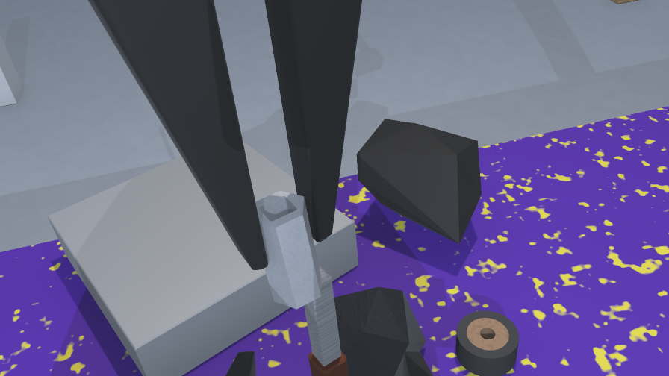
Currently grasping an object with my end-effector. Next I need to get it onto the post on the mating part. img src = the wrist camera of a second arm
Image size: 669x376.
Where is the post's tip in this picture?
(314, 274)

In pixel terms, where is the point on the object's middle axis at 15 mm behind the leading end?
(286, 244)

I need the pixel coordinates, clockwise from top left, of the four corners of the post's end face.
(300, 273), (317, 264), (328, 275), (311, 284)

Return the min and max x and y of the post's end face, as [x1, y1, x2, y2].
[300, 264, 328, 284]

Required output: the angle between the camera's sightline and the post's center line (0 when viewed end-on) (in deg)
46

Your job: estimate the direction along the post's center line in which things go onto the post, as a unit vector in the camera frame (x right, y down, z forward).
[0.09, 0.79, 0.60]

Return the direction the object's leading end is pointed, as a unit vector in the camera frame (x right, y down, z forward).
[0.15, 0.80, 0.58]

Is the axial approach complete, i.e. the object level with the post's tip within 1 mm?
yes

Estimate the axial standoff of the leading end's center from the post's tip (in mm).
0.5

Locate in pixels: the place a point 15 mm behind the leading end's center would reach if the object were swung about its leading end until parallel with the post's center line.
(290, 245)

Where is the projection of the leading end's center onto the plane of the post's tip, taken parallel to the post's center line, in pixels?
(298, 291)

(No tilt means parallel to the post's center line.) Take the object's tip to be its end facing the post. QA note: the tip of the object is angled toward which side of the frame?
Right

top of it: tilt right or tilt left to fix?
right

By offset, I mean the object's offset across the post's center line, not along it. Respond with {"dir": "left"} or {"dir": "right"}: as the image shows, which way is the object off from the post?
{"dir": "left"}

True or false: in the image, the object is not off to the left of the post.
False

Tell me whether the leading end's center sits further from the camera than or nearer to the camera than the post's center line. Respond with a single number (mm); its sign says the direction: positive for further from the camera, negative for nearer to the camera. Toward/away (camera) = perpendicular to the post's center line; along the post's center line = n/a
-5.0

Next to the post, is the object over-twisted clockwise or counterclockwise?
clockwise
